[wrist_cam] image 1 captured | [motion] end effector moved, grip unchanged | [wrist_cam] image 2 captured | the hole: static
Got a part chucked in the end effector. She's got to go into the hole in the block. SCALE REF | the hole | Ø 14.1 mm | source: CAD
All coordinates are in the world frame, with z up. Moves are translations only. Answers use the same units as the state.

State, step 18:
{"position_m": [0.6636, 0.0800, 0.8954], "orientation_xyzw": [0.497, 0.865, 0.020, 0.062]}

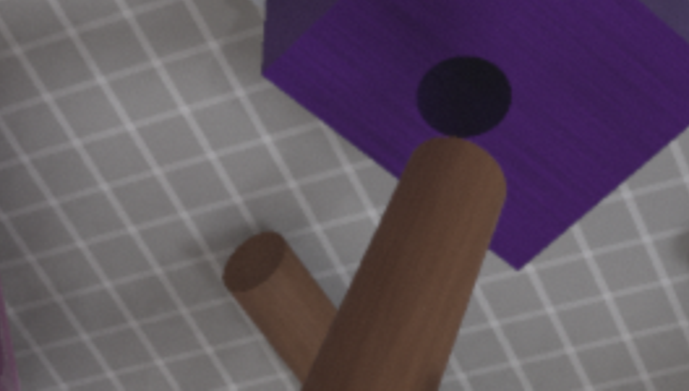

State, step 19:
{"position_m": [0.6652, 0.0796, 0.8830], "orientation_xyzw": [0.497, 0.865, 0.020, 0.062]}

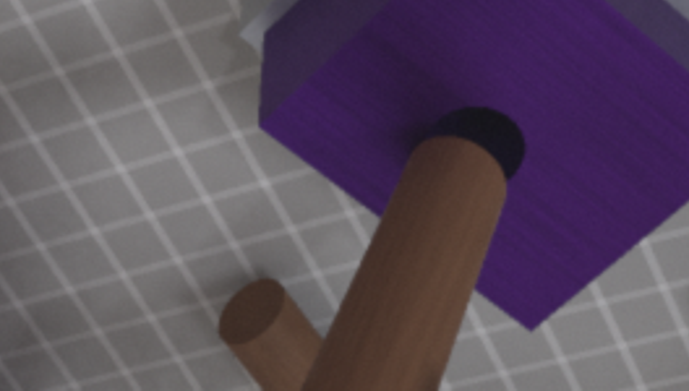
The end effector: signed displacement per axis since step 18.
[0.0016, -0.0004, -0.0124]
